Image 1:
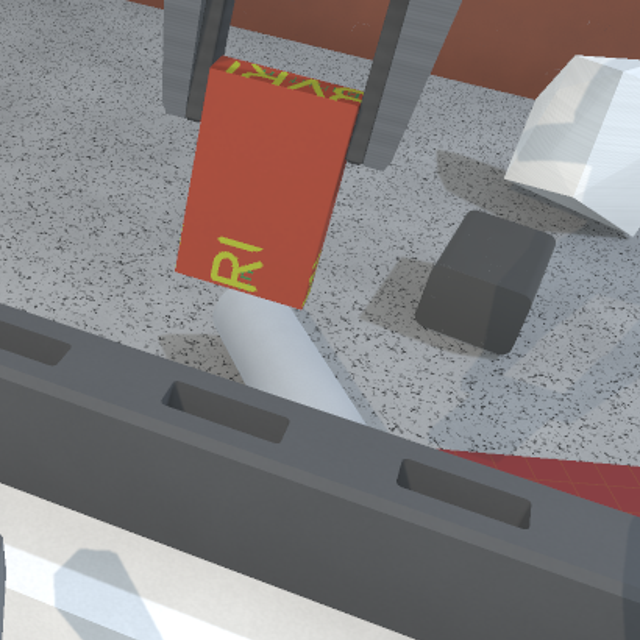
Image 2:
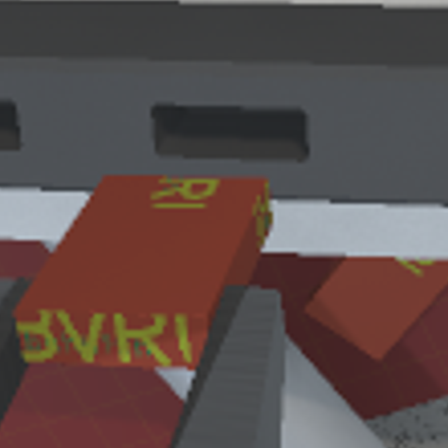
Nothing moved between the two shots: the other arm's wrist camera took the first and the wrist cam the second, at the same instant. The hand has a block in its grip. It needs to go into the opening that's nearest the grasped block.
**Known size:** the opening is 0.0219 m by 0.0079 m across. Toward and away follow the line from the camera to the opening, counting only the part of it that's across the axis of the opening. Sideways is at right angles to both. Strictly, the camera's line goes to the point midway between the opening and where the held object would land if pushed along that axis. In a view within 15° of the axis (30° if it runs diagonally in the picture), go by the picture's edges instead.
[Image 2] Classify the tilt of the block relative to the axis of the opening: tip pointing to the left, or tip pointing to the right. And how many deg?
0°

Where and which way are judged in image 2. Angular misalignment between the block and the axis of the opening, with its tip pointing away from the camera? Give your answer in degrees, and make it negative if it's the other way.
0

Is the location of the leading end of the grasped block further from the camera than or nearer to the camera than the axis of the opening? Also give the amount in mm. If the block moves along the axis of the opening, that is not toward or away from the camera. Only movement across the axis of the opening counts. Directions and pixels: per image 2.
3.9 mm nearer

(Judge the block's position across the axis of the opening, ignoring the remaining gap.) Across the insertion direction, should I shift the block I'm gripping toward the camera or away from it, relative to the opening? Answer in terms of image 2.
I should shift it away from the camera.
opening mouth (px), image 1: (225, 411)
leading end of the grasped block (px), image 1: (242, 281)
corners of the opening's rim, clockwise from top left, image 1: (174, 379), (291, 419), (279, 445), (159, 403)
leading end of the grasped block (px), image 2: (187, 200)
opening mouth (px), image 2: (229, 133)
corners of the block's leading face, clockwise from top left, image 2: (103, 174), (268, 177), (273, 225), (110, 221)
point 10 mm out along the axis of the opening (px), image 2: (212, 164)
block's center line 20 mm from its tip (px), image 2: (141, 285)
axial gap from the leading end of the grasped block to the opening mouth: 27.6 mm
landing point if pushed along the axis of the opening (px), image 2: (237, 108)
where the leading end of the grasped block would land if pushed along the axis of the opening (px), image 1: (211, 420)

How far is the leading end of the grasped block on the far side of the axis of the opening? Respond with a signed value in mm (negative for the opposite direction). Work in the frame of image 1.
-3.4

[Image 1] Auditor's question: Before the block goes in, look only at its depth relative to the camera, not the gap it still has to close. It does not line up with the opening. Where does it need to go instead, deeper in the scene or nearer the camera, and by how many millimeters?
Deeper in the scene, 3.4 mm
